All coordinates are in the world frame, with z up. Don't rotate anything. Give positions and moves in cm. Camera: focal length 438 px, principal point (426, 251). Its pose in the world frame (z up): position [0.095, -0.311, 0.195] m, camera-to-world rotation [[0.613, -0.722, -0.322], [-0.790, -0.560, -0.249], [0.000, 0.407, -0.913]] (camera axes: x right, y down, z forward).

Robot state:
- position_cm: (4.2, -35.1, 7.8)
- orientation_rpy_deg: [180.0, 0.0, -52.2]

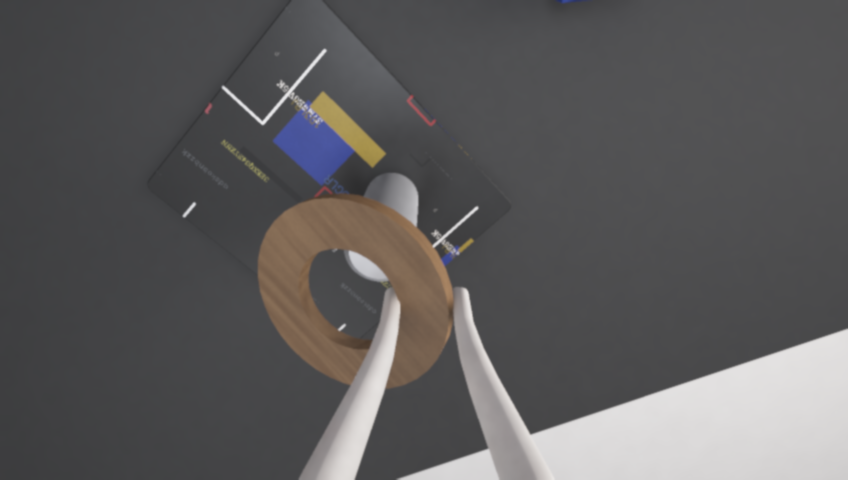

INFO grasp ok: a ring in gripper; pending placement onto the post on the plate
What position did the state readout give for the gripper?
(4.2, -35.1, 7.8)
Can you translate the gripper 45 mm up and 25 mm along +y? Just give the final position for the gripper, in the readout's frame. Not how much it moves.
(4.2, -32.6, 12.3)
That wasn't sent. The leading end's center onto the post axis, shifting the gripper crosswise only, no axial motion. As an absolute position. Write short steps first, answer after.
Now at (4.2, -35.1, 7.8)
Move by (1.1, 0.0, 0.0)
x: 4.2 + 1.1 = 5.3
y: -35.1 + 0.0 = -35.1
z: 7.8 + 0.0 = 7.8
Answer: (5.3, -35.1, 7.8)
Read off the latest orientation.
[180.0, 0.0, -52.2]
